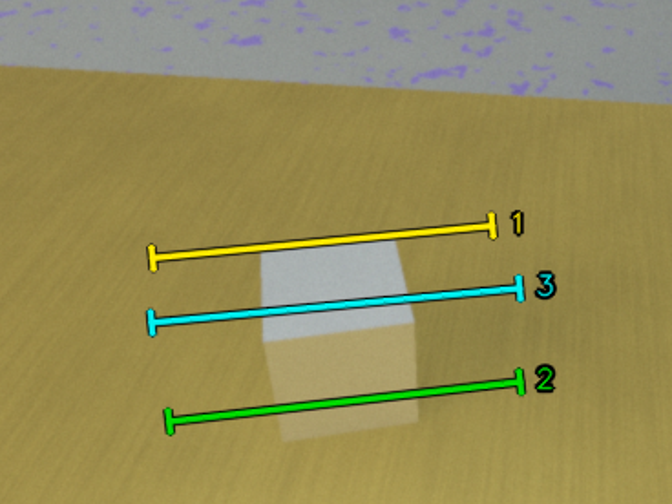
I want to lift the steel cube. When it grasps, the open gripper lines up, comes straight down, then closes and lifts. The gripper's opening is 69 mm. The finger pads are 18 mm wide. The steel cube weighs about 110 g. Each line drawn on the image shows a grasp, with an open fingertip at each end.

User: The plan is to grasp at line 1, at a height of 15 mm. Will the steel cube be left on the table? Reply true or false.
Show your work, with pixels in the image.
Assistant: Open fingertips: [152, 258] and [492, 225]
Way in: clear.
Between the pads: nothing. They close 5 mm to the side of it.
Answer: true
